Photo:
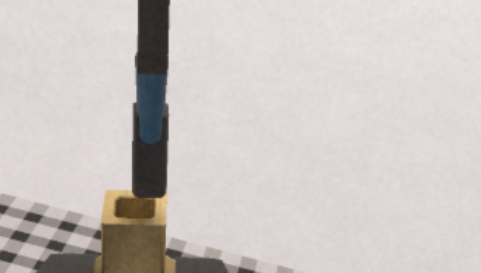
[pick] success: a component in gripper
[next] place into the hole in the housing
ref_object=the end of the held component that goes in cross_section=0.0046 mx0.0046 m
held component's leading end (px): (148, 190)
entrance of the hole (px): (134, 207)
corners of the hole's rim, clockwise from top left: (116, 196), (154, 197), (153, 218), (114, 217)
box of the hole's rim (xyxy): [114, 196, 154, 218]
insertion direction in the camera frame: [-0.02, 0.91, 0.42]
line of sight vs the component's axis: 62°
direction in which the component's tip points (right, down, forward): [-0.03, 0.93, 0.37]
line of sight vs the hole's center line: 58°
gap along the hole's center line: 2.8 mm
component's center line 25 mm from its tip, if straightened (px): (152, 13)
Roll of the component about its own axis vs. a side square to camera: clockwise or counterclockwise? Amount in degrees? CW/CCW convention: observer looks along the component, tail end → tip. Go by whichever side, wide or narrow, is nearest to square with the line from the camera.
counterclockwise, 1°
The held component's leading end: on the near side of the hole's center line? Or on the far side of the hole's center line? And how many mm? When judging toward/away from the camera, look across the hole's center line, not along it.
near side, 0.5 mm
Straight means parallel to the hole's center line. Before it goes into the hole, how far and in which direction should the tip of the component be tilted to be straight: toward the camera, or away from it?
3° away from the camera
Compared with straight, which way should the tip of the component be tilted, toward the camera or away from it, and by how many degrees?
Away from the camera, 3°
